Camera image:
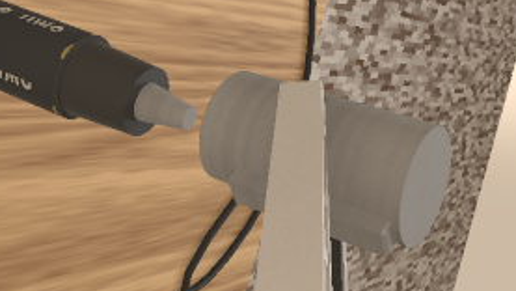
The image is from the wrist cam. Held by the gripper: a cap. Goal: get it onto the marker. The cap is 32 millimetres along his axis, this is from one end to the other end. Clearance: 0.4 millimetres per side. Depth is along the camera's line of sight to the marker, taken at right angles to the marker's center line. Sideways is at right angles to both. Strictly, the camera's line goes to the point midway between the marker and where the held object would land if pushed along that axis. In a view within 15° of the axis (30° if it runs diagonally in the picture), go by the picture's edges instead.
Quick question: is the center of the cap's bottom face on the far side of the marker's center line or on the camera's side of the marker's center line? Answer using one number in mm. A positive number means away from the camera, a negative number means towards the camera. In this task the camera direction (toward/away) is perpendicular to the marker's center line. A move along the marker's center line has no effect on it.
-4.5
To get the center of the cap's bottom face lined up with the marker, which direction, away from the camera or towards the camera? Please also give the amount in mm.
4.5 mm away
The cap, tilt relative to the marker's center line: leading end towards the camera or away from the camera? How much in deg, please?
3° away
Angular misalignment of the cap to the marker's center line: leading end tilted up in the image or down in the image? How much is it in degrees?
3° down
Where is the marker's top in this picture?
(189, 118)
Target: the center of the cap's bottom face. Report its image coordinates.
(231, 124)
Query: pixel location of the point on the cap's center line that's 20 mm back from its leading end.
(346, 161)
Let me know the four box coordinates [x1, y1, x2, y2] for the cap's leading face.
[197, 70, 261, 178]
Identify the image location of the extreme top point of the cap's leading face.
(249, 71)
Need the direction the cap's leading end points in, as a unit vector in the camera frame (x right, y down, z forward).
[-0.86, -0.16, 0.49]
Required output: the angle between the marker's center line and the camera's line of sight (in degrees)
60
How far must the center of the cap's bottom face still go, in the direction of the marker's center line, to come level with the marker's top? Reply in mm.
9.7 mm
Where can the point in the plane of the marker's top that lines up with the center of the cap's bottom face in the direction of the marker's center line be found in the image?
(179, 104)
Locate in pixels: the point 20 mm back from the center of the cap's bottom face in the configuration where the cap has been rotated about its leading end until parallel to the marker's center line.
(347, 169)
